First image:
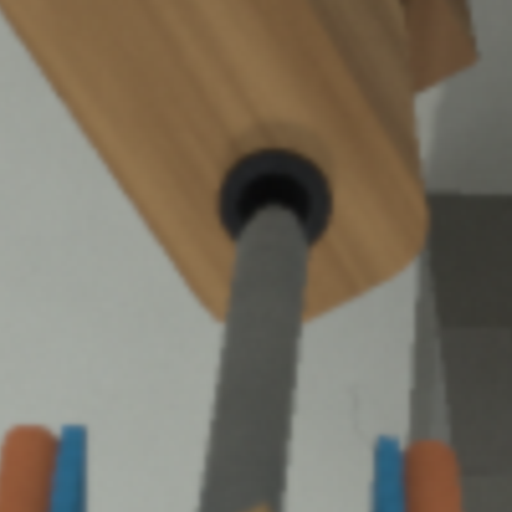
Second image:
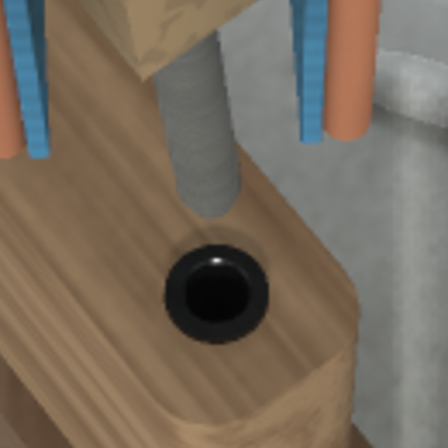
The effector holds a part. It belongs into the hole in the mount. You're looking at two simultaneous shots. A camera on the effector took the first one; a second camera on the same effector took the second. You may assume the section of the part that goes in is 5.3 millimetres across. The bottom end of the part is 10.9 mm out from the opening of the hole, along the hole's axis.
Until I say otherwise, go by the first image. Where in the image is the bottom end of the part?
(275,229)

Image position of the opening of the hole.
(275,207)

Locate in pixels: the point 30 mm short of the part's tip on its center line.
(245,471)

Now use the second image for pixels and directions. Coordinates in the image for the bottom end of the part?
(211,198)

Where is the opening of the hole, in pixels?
(216,291)

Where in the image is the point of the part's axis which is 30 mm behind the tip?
(183,46)

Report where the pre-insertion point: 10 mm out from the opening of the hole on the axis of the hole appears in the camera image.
(215,239)

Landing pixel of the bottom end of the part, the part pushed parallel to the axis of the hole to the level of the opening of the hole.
(213,256)

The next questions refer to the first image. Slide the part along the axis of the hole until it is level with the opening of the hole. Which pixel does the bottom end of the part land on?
(275,167)

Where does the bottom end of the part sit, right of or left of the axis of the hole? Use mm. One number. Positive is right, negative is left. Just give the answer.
0.0

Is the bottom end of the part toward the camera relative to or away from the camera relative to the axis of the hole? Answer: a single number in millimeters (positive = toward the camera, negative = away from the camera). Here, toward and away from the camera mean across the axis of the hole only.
3.3

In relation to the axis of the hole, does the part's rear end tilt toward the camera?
no

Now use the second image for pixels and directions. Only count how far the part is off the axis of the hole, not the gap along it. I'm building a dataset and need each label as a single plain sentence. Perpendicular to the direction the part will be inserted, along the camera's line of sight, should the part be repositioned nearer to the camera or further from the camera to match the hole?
It should be repositioned nearer to the camera.

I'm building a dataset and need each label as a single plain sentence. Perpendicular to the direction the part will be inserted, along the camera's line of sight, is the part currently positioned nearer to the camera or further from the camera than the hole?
It is positioned further from the camera.

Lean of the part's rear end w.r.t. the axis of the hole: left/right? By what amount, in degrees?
left, 3 deg

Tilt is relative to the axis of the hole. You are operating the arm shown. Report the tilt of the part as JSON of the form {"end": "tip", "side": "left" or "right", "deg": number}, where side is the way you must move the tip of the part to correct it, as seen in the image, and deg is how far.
{"end": "tip", "side": "left", "deg": 3}
